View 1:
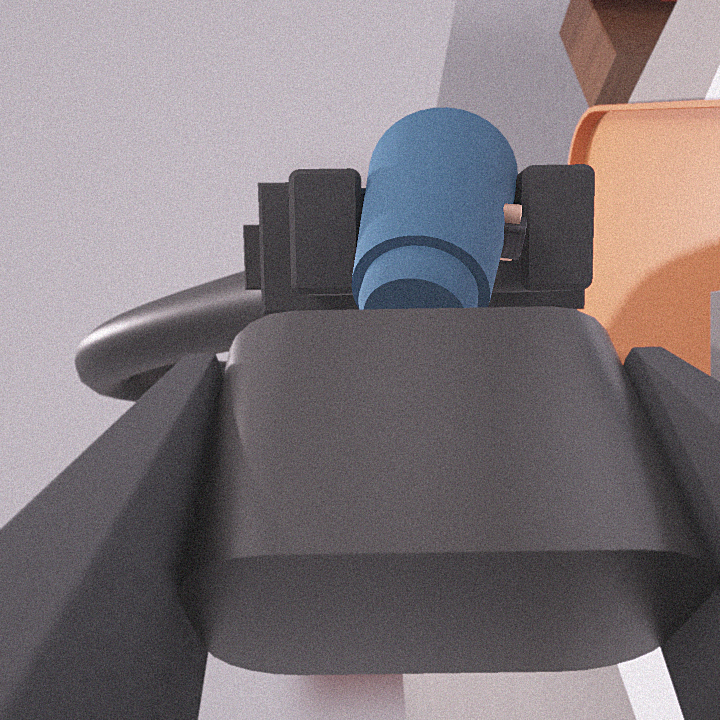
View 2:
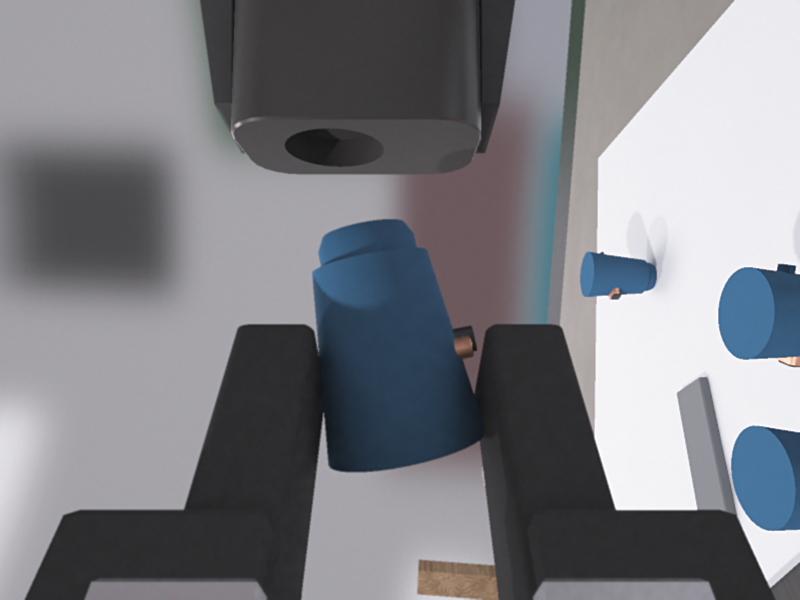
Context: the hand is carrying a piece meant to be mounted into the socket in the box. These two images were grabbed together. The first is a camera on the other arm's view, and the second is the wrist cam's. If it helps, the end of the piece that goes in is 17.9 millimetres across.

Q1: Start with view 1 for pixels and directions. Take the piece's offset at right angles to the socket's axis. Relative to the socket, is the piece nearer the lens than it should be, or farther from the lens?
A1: Farther
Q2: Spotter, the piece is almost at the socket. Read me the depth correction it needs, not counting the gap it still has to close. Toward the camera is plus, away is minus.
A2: +2.1 mm
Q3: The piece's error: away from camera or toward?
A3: Away from the camera.
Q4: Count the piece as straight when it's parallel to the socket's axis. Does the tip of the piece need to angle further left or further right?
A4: Further right
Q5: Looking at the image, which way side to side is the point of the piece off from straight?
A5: Left
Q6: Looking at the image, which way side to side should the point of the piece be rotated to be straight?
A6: Right
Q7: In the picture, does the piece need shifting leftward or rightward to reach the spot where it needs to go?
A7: It needs shifting leftward.
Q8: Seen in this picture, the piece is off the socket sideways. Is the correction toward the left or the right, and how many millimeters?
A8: Toward the left, 5.5 mm
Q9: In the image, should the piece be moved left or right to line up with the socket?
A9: Left
